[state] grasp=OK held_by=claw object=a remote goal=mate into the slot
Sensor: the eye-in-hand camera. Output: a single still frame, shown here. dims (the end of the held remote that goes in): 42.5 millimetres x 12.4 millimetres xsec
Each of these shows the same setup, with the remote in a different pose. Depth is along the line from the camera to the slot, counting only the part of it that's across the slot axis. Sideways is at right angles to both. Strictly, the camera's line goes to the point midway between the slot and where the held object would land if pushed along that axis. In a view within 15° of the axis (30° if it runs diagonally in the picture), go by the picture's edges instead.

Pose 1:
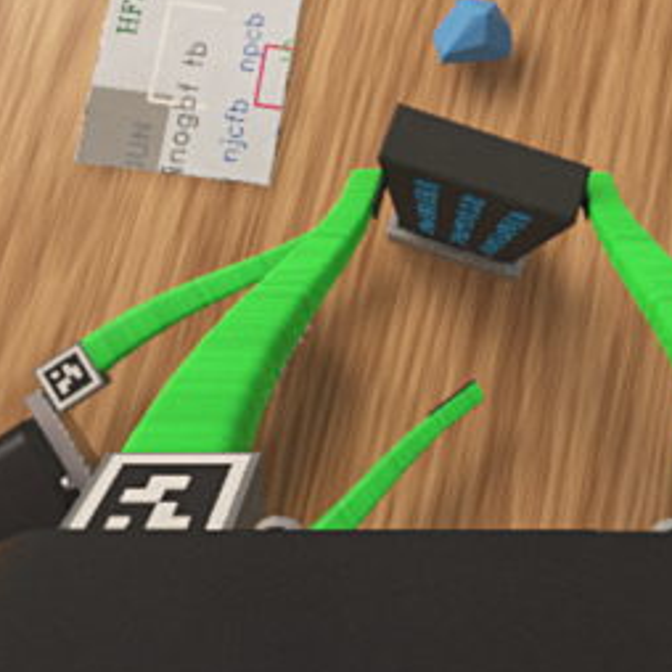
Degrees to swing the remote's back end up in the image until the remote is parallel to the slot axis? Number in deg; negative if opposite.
0

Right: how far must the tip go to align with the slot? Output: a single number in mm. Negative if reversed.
0.0
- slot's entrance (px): (461, 227)

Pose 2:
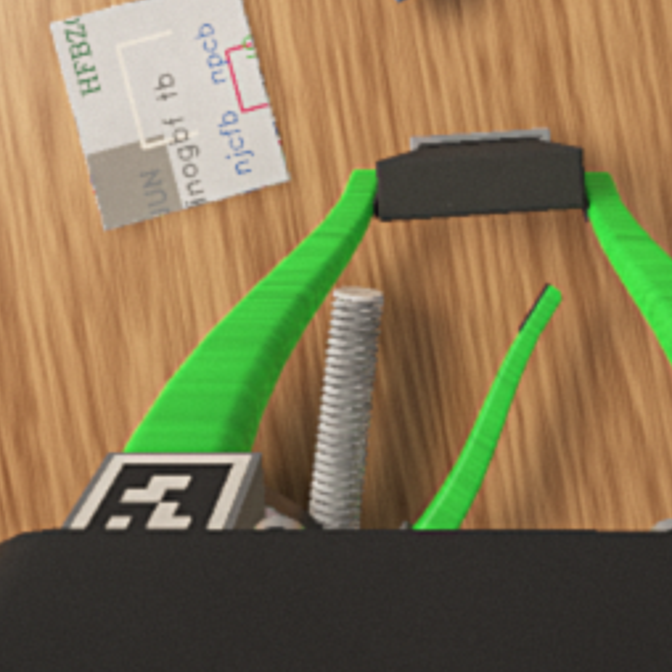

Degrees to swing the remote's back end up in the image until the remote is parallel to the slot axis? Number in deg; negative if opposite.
0

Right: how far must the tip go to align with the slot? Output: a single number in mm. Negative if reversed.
-0.1
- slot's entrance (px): (481, 160)

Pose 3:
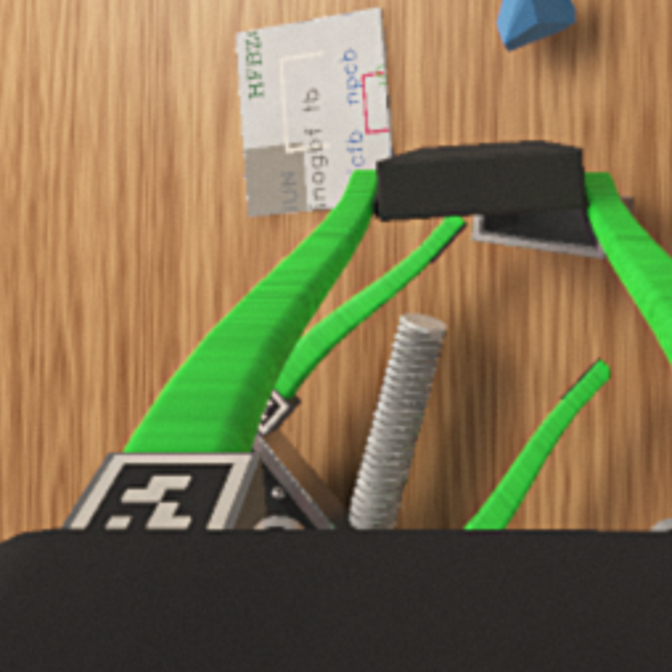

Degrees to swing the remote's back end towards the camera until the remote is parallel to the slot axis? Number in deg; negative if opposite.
-21

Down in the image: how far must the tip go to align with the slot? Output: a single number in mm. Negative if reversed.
23.1
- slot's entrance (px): (538, 221)

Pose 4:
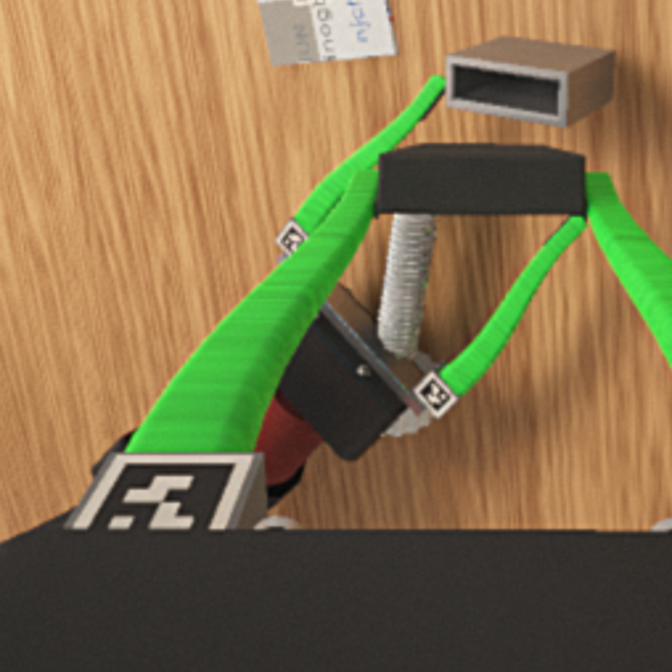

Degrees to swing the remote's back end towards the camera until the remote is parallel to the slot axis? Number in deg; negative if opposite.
-34

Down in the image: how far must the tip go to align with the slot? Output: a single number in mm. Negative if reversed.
-18.8
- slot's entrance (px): (504, 91)

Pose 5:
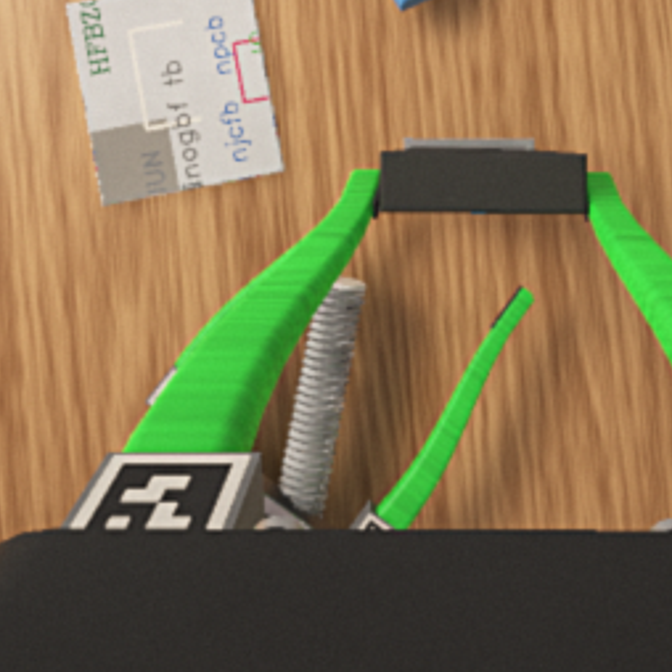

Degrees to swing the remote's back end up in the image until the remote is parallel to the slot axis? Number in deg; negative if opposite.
0

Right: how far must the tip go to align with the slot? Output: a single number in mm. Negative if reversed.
0.0
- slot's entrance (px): (469, 165)

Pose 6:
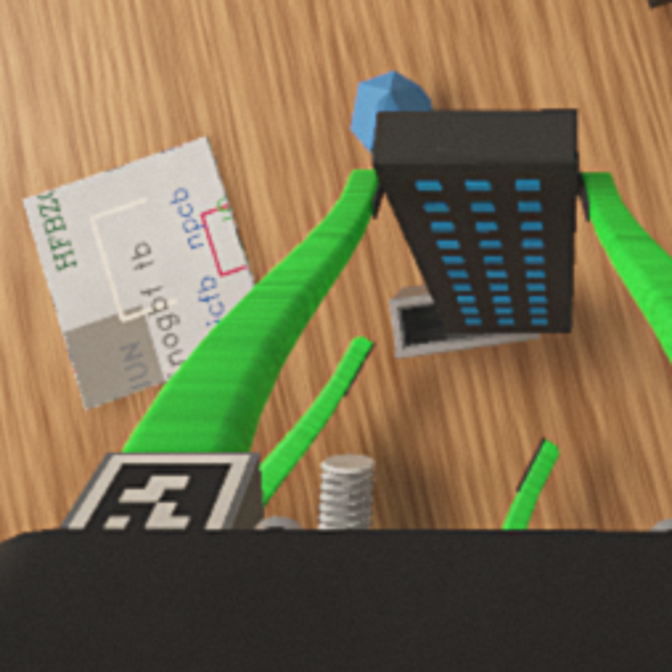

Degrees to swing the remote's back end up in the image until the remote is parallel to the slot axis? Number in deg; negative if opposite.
-23

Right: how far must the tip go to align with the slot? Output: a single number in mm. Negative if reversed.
-15.8
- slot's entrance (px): (464, 319)
